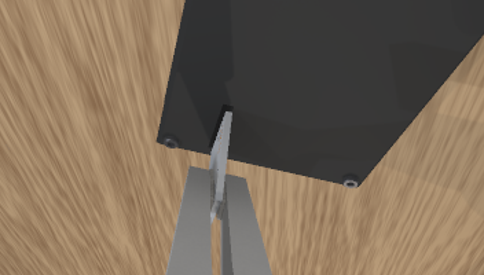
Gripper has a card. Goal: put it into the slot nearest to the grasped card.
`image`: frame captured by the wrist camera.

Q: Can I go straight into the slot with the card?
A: Yes. It's lined up and straight, so slide it straight in.
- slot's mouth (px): (220, 128)
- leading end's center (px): (221, 132)
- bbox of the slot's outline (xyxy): [208, 104, 234, 149]
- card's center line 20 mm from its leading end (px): (214, 184)
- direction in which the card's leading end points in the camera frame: [0.17, -0.73, 0.67]
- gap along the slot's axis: 1.7 mm
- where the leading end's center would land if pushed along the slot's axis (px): (221, 128)
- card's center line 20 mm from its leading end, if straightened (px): (214, 184)
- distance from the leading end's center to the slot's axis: 0.5 mm
